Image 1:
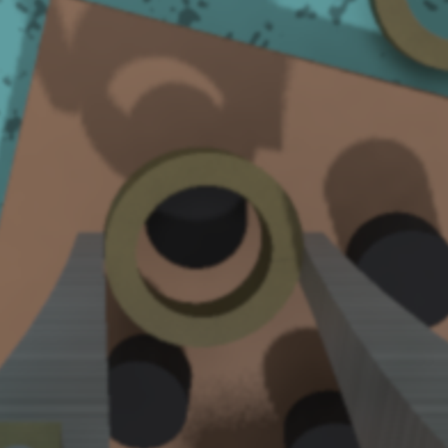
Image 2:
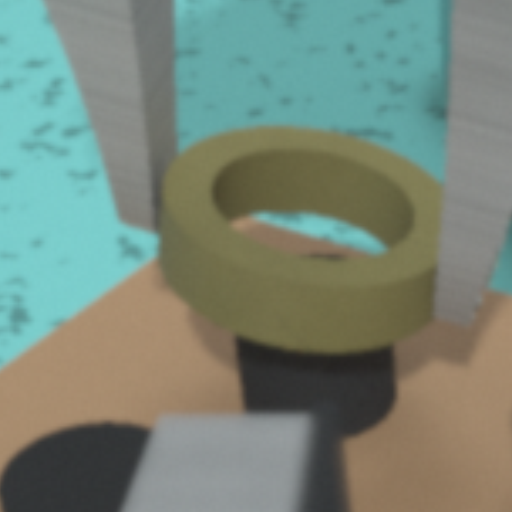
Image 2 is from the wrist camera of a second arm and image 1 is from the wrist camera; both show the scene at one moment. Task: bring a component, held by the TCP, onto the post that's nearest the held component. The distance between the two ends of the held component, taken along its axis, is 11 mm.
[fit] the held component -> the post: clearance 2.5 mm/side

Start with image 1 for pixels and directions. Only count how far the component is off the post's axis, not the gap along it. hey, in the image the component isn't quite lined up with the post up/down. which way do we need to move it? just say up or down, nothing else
up
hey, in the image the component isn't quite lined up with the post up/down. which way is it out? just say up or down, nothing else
down
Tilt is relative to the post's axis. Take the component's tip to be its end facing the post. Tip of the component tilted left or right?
Left
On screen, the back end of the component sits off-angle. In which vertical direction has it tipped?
Up
